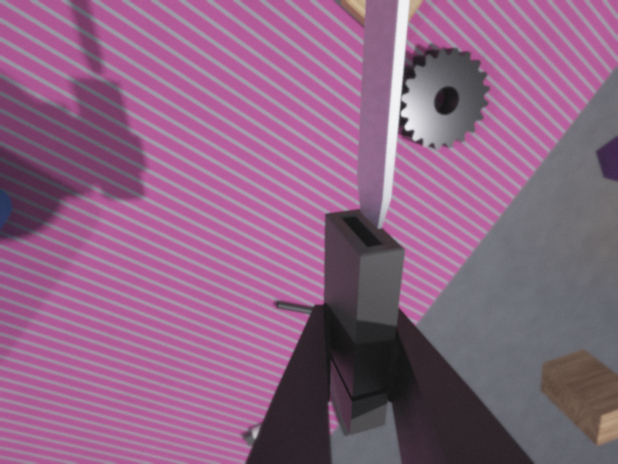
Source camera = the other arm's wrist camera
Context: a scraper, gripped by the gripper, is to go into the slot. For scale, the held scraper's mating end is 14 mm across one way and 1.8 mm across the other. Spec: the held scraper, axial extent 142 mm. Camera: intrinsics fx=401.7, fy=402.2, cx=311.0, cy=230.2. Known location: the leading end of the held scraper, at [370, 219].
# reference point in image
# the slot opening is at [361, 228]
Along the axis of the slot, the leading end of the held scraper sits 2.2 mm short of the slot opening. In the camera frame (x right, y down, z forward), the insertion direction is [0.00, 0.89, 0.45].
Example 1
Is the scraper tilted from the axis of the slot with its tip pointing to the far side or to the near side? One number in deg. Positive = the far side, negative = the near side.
0
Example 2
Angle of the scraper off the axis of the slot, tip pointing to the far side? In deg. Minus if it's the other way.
0
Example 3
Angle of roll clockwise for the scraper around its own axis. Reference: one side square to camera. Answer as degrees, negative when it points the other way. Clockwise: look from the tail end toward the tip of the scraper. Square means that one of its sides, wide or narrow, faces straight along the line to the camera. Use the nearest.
-27
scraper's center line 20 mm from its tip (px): [376, 134]
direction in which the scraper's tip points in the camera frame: [0.00, 0.89, 0.45]
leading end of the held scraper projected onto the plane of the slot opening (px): [369, 228]
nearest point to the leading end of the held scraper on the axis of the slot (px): [362, 220]
